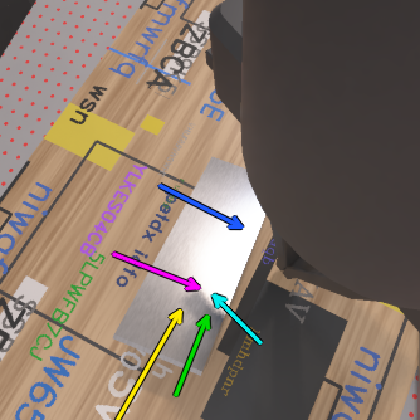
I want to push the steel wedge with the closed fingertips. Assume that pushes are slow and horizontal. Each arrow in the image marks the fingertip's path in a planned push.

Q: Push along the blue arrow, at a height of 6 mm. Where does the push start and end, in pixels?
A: From (160, 185) to (241, 226)

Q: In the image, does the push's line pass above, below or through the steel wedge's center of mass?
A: Above it

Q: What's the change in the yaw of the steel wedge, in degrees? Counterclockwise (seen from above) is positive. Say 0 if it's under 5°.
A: -33
